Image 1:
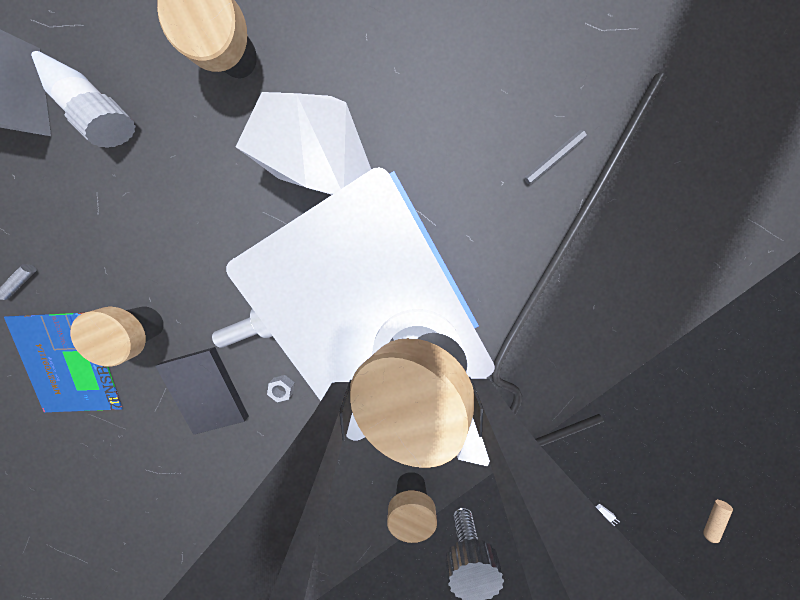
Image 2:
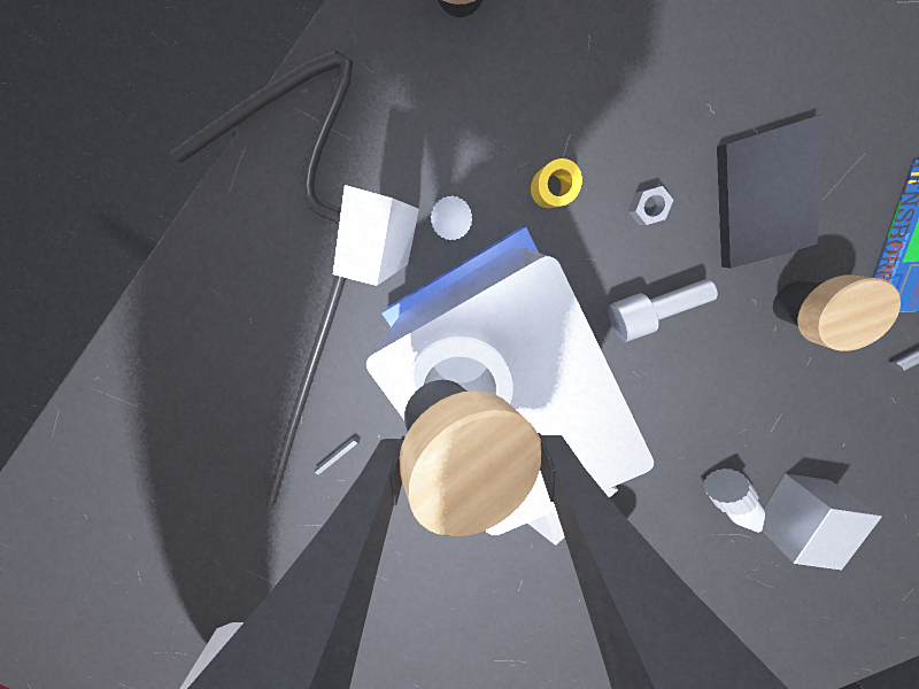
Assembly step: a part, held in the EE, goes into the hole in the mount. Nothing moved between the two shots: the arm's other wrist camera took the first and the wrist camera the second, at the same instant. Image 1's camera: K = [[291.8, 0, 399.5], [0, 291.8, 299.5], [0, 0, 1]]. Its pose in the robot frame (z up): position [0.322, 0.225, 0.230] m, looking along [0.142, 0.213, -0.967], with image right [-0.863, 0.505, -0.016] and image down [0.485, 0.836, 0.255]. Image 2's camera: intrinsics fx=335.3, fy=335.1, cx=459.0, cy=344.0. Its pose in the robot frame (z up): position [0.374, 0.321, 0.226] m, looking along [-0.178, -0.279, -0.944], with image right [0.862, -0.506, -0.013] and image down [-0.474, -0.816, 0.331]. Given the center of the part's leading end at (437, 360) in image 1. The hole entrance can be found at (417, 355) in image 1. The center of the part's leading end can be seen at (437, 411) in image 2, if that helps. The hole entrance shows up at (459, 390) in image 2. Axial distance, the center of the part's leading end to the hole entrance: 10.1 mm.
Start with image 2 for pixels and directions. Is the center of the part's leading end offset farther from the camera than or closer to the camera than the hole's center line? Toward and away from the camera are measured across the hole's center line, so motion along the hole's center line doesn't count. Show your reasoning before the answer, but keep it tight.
Image 2: leading end at (437, 411), hole at (459, 390)
Image 1: leading end at (437, 360), hole at (417, 355)
Let g be the gap along the axis, d the offset away from image 2's camera, and s the offset to the right in image 2
s ≈ -6.9 mm
In image 2 it looks 7.1 mm out along the axis: 0.46 g + 0.89 d + 0.06 s = 7.1
In image 1 it looks 2.7 mm out along the axis: 0.43 g - 0.89 d - 0.17 s = 2.7
Solving: g = 10.2 mm, d = 3.2 mm
Final answer: Farther
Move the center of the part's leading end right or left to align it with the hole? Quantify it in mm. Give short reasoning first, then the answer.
Leading end at (437, 411), hole at (459, 390)
Gap along the axis ≈ 10.1 mm
Pushed straight in, it lands at (440, 396)
Its miss has a component of 19.1 px left
Scale that way ≈ 2.79 px/mm
Offset = 19.1 / 2.79 = 6.8 mm
Final answer: 6.8 mm right
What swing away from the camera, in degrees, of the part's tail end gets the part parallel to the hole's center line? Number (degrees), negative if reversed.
3
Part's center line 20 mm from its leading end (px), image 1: (419, 387)
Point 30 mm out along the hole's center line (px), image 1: (421, 396)
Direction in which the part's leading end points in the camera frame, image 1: [0.39, -0.24, 0.89]
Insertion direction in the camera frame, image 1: [0.02, -0.26, 0.97]
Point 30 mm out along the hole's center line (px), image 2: (458, 441)
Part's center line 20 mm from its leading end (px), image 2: (460, 445)
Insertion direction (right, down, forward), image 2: [0.01, -0.33, 0.94]
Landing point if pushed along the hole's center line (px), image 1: (434, 349)
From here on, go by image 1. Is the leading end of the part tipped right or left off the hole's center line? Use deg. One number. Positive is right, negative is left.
22
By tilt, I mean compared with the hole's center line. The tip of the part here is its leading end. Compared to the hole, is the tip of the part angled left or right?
Right.
